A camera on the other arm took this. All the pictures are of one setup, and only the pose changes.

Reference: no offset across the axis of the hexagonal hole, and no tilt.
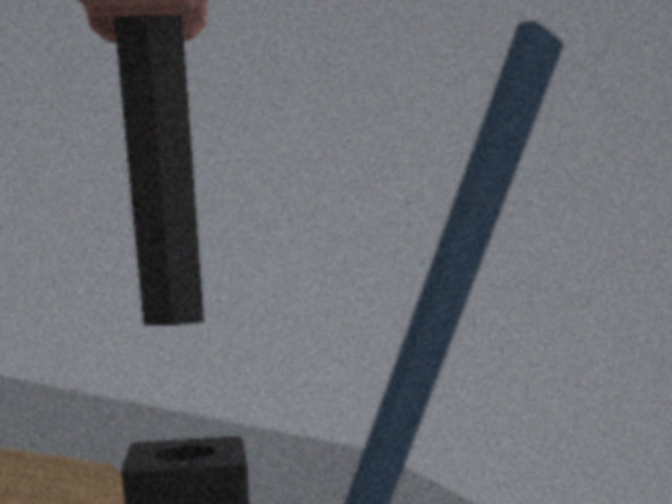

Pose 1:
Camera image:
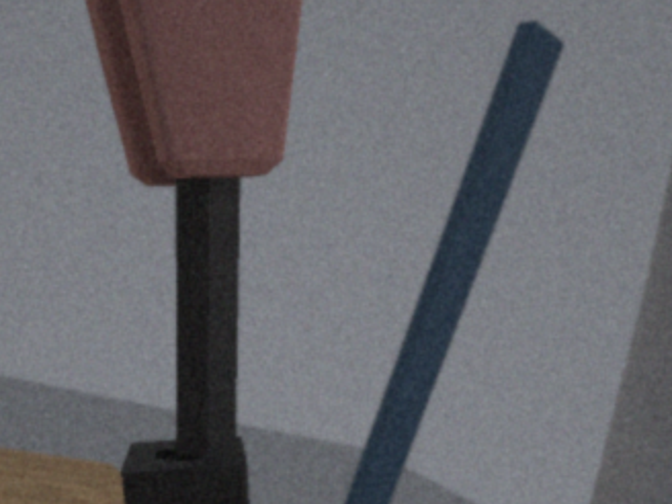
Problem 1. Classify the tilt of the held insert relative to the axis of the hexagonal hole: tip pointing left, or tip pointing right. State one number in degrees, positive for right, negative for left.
-5
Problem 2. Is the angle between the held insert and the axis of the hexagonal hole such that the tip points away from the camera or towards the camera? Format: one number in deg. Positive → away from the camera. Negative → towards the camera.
-2
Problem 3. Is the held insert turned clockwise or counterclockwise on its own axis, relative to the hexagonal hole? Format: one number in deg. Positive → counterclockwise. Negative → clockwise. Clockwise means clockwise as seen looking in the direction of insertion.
+3
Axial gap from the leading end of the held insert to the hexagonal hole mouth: 1 mm

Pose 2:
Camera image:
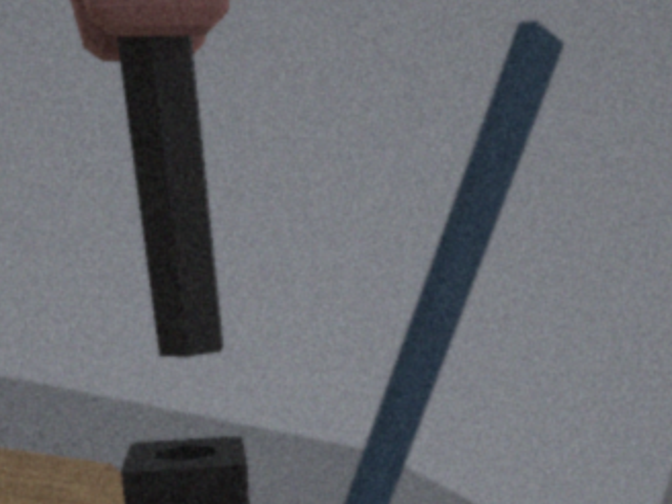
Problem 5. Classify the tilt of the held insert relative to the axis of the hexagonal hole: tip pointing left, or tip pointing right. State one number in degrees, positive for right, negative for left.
+2
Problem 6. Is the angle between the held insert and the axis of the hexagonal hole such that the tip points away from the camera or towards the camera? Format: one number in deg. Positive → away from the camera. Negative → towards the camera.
+2
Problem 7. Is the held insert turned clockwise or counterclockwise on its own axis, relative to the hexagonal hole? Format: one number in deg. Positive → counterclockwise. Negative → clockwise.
-5
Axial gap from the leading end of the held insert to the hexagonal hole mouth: 16 mm

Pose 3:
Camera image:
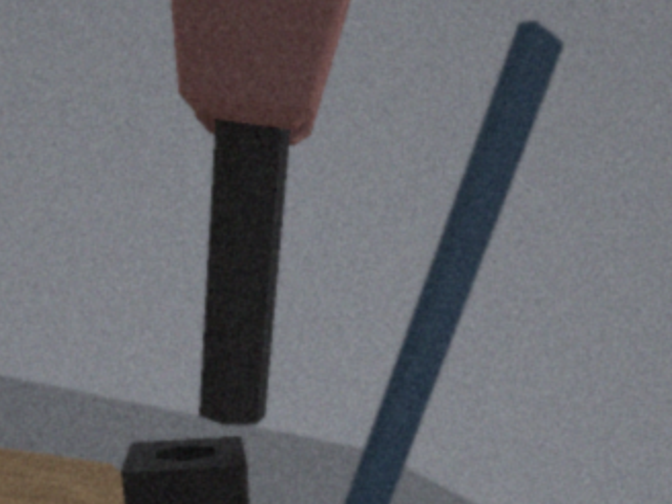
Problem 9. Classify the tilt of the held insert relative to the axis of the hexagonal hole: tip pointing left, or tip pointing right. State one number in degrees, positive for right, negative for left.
-7
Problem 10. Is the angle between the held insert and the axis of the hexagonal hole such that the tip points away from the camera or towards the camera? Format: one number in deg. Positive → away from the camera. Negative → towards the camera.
+5
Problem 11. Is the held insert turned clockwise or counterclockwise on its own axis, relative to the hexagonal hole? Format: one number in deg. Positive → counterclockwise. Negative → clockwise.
-19
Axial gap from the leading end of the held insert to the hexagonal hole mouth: 6 mm

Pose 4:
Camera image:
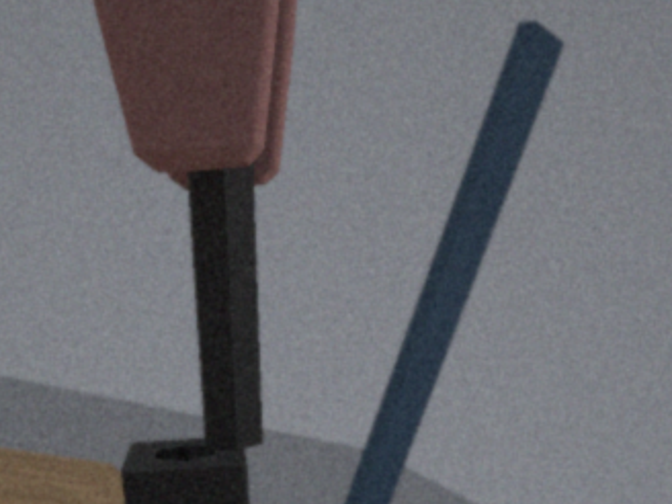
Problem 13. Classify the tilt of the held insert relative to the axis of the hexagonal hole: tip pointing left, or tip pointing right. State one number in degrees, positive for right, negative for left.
-1
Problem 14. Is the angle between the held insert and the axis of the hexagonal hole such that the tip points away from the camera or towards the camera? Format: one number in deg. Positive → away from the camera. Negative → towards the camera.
+6
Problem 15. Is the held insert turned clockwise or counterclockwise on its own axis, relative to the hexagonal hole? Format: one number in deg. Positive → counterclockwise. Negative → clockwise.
+5
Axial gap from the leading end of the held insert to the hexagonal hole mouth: 1 mm
